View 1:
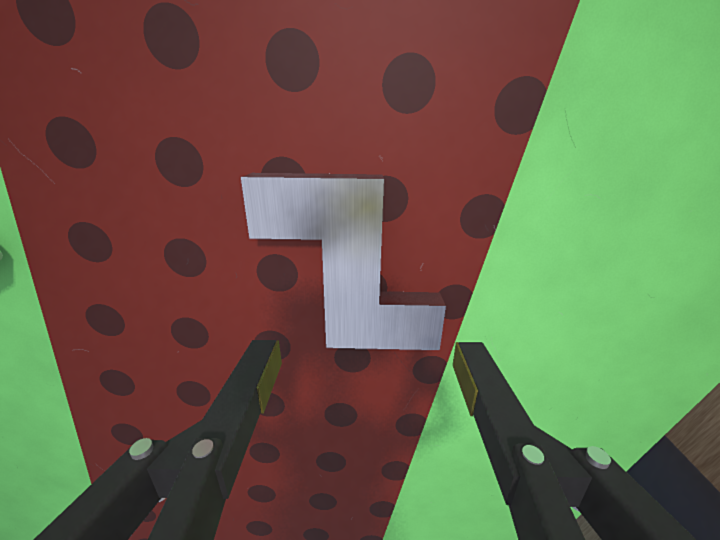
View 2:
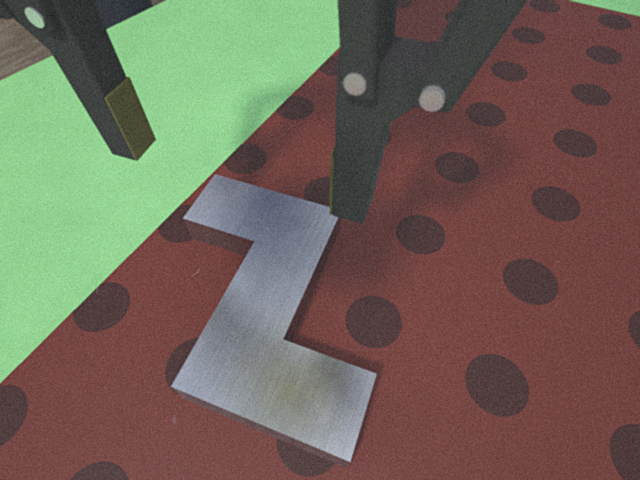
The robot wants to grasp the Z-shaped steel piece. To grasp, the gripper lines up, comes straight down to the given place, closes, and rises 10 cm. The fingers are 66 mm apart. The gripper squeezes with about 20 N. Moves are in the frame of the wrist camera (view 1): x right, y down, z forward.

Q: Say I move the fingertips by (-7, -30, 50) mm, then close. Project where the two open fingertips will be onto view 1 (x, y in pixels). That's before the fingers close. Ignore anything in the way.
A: (290, 272) and (413, 273)

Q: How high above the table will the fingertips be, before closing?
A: 12 mm

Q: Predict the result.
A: It's held firmly, and lifts cleanly.

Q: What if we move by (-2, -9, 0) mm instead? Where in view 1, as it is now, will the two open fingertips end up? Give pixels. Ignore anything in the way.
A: (274, 327) and (448, 329)

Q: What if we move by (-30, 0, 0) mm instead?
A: (202, 351) and (375, 353)

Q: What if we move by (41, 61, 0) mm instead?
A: (388, 510) and (563, 514)

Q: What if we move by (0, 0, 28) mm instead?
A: (295, 336) and (436, 338)

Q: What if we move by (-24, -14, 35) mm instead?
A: (250, 304) and (384, 305)

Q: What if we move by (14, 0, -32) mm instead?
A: (299, 381) and (537, 384)

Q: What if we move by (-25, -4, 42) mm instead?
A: (252, 323) and (380, 324)
